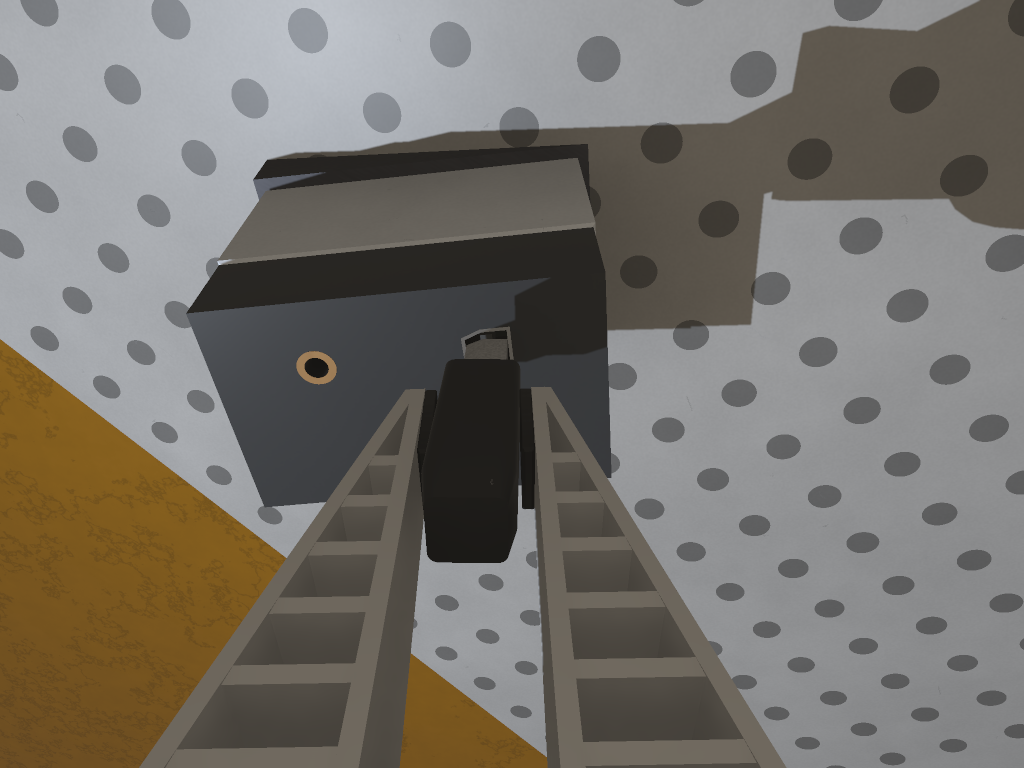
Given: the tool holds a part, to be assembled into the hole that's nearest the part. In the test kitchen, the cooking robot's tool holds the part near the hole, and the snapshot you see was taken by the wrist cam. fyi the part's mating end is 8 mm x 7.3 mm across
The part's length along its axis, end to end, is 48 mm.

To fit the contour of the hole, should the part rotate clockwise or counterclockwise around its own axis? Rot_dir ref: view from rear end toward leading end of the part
counterclockwise
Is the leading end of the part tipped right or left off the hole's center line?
right
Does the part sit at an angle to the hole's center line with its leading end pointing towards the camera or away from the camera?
away
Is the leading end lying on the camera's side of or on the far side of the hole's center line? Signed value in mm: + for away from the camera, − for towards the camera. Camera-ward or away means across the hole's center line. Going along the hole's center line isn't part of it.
-0.8
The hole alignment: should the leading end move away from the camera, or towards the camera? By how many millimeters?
away, 0.8 mm
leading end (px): (487, 358)
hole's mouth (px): (487, 351)
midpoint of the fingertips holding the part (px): (479, 418)
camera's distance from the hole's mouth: 13.8 cm
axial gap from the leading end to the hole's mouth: 3.6 mm
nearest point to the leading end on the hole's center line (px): (487, 362)
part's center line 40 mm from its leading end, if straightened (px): (484, 518)
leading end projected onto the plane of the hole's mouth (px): (487, 348)
